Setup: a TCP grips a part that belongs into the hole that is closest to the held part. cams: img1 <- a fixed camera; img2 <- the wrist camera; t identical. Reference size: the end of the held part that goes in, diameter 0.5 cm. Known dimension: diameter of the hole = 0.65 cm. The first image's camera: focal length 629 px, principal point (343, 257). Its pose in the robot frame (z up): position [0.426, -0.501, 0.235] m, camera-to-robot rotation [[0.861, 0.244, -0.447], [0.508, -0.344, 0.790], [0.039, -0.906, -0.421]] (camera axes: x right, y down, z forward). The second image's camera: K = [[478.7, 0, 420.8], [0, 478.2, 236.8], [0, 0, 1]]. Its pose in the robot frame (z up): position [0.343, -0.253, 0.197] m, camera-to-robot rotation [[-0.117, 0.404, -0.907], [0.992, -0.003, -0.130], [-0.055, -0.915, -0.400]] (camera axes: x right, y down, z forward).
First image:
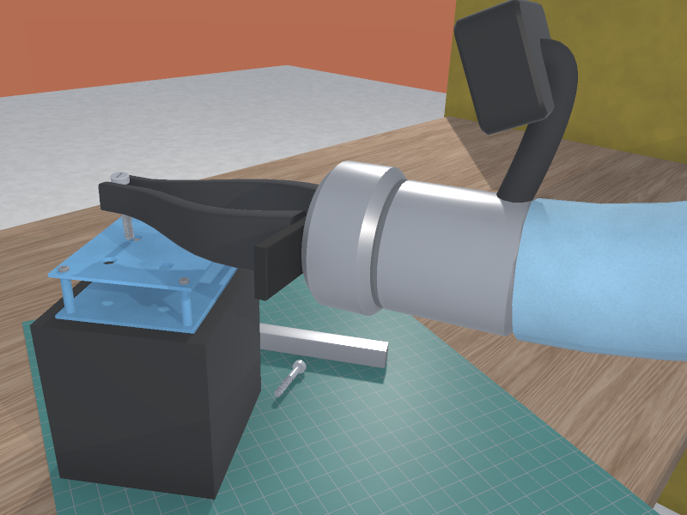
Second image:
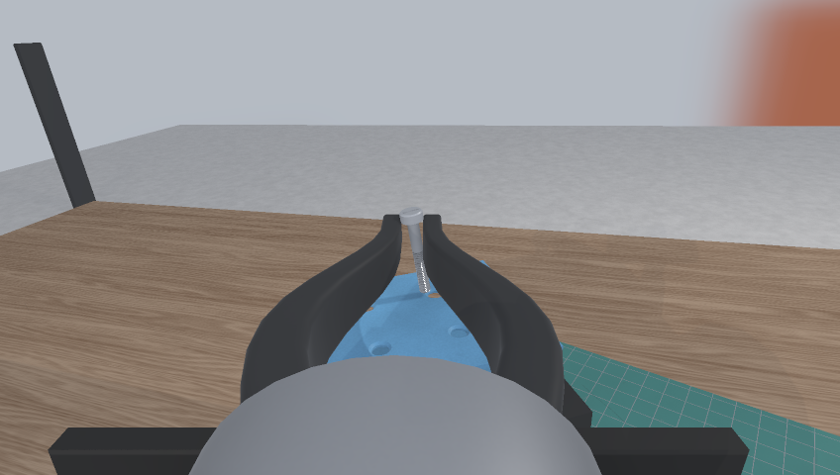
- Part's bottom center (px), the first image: (129, 237)
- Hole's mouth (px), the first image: (134, 238)
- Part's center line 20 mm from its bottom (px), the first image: (124, 205)
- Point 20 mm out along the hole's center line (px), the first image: (130, 205)
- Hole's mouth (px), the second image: (434, 292)
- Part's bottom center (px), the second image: (425, 290)
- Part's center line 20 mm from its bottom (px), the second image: (417, 250)
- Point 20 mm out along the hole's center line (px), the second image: (432, 252)
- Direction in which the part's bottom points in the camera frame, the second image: [0.16, 0.89, 0.43]
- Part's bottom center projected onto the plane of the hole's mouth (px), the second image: (425, 294)
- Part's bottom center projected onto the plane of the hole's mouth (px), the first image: (130, 240)

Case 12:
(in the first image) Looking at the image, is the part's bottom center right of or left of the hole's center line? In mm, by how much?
2.4 mm left

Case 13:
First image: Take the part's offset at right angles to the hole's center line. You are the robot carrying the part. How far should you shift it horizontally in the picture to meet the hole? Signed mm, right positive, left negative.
+2.4 mm

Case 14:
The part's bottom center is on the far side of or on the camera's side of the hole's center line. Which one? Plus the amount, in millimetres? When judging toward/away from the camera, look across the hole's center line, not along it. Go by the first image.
3.4 mm to the camera's side

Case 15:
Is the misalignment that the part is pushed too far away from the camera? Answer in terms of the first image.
No

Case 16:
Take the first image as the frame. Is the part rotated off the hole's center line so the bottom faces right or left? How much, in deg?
3° right

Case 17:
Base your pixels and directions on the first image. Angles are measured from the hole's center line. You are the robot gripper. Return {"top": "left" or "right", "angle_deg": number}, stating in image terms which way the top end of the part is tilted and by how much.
{"top": "left", "angle_deg": 3}

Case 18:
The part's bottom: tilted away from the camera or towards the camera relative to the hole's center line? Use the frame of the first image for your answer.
Away

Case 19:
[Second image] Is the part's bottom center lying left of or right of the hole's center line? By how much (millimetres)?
4.1 mm left

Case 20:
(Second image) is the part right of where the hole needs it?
no
